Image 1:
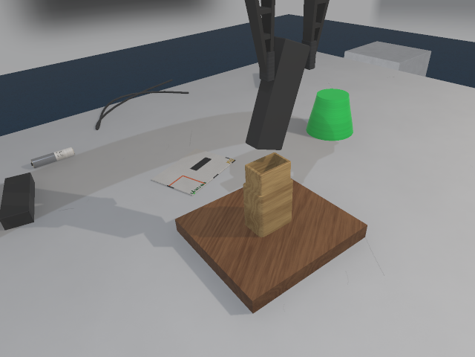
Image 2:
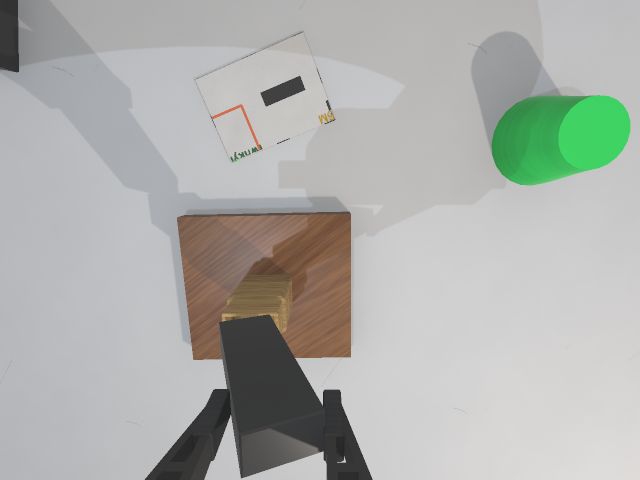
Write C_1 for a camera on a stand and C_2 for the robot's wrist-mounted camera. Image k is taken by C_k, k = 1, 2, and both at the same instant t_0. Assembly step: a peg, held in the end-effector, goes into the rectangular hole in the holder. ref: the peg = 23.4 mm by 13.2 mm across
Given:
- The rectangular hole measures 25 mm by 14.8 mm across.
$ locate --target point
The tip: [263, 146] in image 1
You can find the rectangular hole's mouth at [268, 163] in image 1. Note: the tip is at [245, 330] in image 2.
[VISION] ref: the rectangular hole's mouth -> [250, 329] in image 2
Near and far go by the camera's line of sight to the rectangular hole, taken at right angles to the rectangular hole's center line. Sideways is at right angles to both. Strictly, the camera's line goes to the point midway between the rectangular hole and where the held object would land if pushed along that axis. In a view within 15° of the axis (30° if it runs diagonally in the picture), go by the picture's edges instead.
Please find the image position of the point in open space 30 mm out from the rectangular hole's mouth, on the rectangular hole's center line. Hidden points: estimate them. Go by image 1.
[267, 124]
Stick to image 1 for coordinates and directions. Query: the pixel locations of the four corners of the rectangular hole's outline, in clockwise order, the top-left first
[247, 165], [274, 153], [288, 161], [261, 173]
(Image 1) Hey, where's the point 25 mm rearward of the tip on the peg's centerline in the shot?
[272, 112]
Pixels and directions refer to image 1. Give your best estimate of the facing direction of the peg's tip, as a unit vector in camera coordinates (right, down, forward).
[-0.23, 0.92, 0.32]
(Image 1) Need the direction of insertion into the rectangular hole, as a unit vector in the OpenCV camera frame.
[0.05, 0.83, 0.55]
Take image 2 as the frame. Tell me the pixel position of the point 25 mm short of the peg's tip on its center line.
[254, 356]
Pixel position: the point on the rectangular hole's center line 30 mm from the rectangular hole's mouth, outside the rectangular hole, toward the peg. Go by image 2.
[234, 364]
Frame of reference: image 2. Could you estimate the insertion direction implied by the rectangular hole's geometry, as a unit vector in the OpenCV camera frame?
[0.00, -0.21, 0.98]
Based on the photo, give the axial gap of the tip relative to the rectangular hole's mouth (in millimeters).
11
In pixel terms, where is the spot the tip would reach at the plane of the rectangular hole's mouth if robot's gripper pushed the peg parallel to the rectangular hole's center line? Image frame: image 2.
[250, 320]
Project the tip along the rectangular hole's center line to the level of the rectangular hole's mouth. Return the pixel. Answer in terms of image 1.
[263, 160]
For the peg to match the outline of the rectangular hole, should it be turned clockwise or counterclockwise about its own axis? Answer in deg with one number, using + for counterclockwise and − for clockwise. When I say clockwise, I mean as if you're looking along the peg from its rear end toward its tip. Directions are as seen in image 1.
1
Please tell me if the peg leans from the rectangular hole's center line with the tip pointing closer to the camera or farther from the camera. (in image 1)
Closer
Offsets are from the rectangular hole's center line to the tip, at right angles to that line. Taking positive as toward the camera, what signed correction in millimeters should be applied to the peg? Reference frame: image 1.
+4 mm
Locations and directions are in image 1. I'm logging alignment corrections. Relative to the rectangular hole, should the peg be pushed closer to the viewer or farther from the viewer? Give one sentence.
It should be pushed closer to the viewer.
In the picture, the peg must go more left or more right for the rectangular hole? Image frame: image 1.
More right
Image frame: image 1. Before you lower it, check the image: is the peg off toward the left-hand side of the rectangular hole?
Yes
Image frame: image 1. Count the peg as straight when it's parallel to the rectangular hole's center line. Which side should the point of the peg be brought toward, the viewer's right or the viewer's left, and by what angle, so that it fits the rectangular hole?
The viewer's right, 15°
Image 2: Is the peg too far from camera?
No
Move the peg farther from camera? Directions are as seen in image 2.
Yes
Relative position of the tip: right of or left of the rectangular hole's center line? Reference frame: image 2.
Left
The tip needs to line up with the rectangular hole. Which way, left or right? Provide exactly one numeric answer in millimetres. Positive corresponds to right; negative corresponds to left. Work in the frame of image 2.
2
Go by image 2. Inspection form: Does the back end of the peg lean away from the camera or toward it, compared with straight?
The back end leans 12° toward the camera.
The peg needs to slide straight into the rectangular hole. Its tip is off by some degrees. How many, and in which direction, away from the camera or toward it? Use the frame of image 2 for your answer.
12 degrees, away from the camera.
